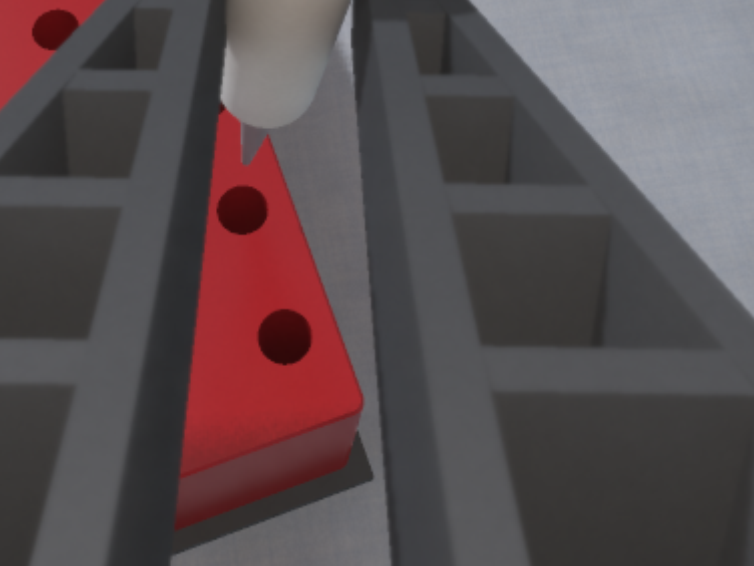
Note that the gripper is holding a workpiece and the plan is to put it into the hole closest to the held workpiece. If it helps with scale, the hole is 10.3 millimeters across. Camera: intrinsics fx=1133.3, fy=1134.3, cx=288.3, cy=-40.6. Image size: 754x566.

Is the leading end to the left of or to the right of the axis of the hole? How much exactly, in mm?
Right, 1.4 mm
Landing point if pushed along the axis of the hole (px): (247, 186)
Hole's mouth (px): (242, 209)
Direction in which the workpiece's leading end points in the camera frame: [-0.09, 0.41, 0.91]
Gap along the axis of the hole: 12.9 mm
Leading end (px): (246, 161)
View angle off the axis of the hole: 21 deg
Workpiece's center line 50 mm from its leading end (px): (266, 81)

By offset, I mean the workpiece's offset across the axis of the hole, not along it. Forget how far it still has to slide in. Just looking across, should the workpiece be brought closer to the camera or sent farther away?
closer

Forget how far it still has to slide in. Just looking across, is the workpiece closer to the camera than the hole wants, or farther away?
farther away

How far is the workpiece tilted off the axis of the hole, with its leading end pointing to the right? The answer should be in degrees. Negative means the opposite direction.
-4

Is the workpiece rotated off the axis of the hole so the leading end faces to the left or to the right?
Left

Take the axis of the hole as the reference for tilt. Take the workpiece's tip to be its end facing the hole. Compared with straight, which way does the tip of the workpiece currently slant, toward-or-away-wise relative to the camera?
Away from the camera

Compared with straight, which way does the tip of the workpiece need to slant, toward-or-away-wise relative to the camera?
Toward the camera
